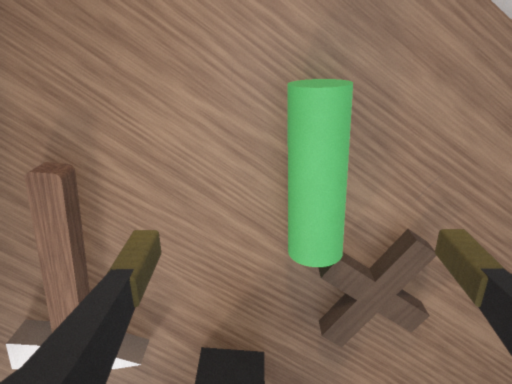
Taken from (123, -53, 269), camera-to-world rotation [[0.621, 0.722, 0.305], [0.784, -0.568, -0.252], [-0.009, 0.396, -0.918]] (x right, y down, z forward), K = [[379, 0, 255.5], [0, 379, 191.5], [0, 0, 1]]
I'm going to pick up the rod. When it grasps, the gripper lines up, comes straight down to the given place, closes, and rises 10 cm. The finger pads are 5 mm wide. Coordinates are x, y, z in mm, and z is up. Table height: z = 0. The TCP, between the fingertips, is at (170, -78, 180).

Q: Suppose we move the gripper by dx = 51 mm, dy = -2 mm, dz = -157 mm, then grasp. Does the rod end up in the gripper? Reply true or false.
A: true

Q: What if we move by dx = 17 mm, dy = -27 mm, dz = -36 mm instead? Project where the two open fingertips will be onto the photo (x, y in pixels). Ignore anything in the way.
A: (164, 261) and (355, 260)

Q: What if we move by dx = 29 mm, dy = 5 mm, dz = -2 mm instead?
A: (245, 296) and (497, 295)

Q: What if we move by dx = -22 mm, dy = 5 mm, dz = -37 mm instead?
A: (154, 134) and (372, 132)
